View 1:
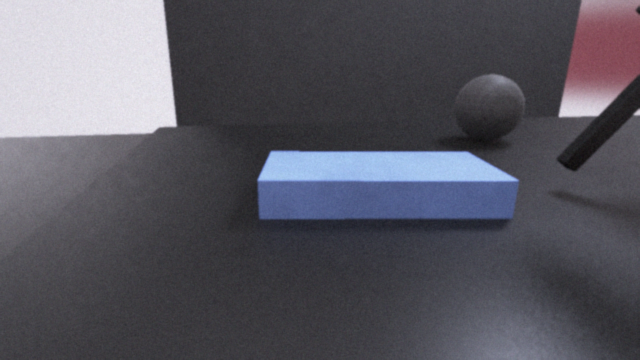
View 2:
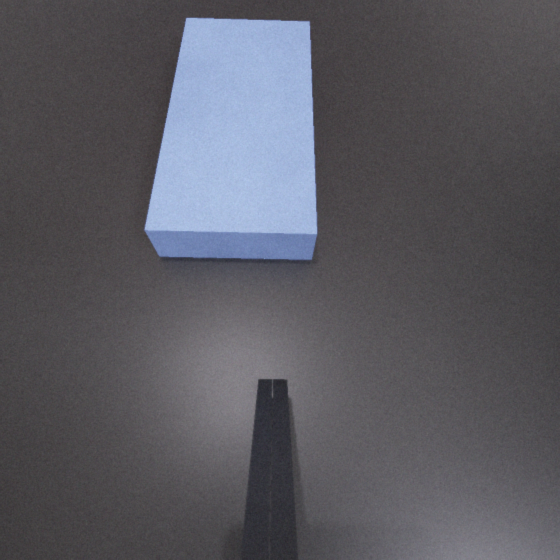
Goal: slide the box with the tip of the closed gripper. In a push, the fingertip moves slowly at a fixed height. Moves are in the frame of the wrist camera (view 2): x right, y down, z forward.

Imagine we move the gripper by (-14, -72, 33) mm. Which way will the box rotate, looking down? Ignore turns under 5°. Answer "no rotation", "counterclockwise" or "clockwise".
no rotation

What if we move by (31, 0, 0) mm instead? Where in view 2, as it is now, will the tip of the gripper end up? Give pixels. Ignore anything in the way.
(370, 392)

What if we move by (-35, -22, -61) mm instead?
(38, 371)
